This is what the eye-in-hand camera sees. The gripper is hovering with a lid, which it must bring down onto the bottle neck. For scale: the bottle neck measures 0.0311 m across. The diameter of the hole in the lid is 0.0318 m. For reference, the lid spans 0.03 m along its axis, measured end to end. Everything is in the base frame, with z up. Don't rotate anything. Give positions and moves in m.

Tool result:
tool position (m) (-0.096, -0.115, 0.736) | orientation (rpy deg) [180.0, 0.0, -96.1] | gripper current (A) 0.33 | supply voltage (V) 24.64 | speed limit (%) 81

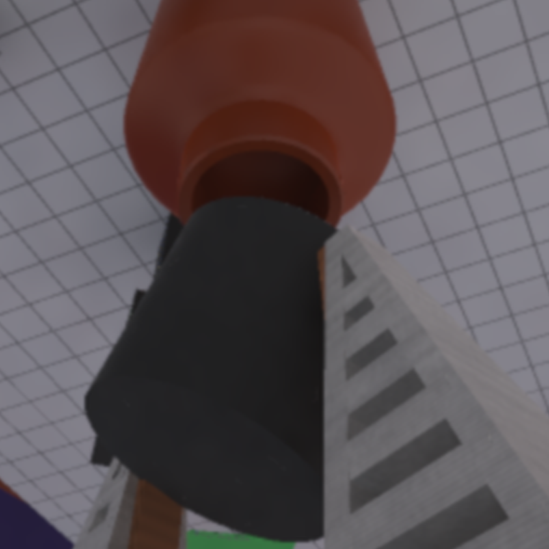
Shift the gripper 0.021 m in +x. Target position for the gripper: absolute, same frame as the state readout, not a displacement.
(-0.075, -0.115, 0.736)
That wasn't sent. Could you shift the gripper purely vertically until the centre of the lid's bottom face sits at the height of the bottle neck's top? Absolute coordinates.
(-0.096, -0.115, 0.723)
